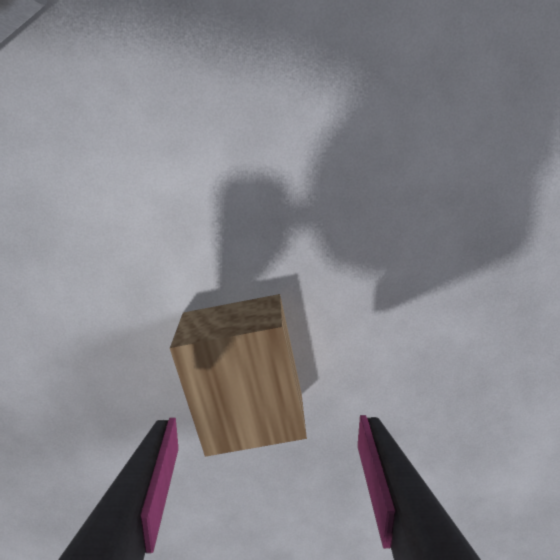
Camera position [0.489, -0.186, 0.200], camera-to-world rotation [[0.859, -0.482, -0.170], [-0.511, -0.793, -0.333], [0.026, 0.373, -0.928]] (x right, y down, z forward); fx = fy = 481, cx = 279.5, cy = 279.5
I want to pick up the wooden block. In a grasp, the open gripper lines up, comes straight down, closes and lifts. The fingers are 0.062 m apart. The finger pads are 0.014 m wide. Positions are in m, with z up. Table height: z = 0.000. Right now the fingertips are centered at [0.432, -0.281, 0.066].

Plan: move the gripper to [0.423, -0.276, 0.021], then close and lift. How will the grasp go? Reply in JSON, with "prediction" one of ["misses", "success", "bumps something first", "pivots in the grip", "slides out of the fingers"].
{"prediction": "success"}

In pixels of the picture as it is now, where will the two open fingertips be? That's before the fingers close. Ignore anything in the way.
[171, 363] and [315, 362]
